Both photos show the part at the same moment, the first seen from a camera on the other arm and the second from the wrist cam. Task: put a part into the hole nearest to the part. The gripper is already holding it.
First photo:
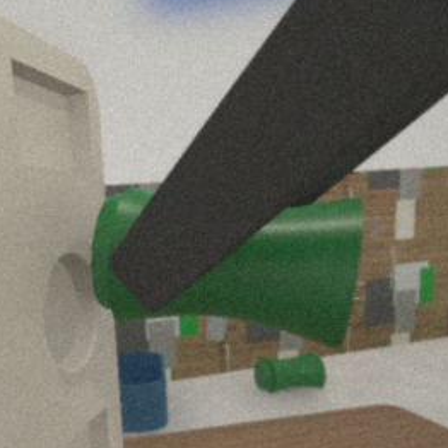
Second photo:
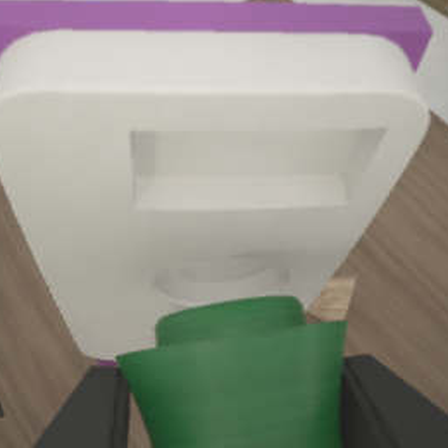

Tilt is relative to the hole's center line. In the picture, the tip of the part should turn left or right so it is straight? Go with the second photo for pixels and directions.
right

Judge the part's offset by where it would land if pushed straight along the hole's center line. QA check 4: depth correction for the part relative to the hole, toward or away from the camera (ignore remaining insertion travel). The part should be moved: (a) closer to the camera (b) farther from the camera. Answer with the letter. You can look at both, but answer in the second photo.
b

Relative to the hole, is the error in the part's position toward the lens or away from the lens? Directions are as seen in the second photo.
Toward the lens

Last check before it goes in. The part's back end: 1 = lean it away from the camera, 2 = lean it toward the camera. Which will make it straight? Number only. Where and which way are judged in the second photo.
2

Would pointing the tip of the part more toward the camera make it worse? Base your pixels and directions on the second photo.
Yes

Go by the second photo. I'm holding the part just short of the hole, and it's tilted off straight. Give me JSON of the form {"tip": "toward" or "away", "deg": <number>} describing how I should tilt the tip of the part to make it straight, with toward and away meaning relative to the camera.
{"tip": "away", "deg": 8.5}

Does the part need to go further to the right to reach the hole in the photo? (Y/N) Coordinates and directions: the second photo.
N

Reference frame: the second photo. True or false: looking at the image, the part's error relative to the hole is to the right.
True

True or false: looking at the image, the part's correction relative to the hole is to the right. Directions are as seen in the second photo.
False
